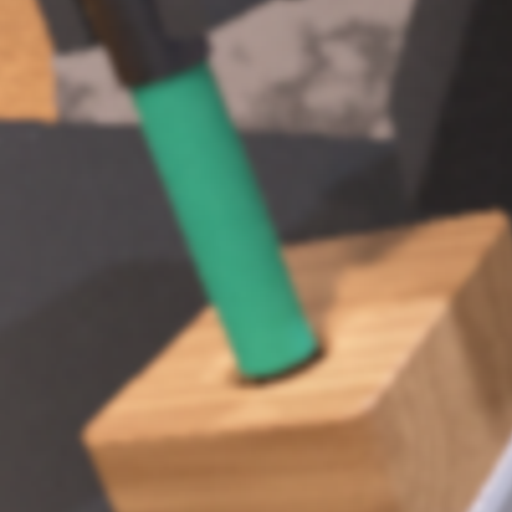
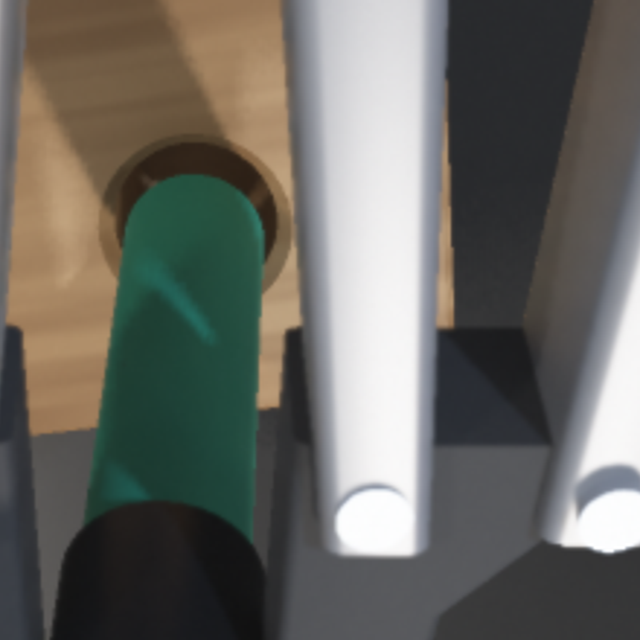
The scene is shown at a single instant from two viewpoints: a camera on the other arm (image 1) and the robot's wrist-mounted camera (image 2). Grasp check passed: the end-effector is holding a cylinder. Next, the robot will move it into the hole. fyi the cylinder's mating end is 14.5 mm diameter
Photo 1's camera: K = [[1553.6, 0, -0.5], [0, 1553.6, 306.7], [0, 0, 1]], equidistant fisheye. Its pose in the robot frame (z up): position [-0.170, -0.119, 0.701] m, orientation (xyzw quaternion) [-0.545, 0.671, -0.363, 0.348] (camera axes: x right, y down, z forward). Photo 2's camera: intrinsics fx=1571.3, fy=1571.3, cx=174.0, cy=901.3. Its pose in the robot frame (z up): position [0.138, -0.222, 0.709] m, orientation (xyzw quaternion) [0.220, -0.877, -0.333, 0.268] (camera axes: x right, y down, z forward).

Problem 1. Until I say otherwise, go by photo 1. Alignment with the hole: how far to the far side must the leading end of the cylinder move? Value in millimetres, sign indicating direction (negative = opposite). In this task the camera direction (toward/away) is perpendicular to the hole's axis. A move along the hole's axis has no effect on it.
0
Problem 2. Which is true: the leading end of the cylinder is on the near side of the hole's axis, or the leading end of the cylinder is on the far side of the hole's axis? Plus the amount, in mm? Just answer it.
0 mm
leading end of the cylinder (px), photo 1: x=275, y=354
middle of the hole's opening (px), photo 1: x=280, y=361
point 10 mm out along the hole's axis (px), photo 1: x=261, y=310
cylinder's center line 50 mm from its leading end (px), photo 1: x=174, y=90
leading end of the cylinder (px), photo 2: x=194, y=242
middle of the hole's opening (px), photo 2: x=195, y=231
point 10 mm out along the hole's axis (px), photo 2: x=190, y=283
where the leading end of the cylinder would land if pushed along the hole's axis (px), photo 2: x=194, y=234
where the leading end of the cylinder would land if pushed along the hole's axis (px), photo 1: x=278, y=362
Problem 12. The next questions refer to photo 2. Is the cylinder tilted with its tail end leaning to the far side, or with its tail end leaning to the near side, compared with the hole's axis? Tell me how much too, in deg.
0.0 degrees
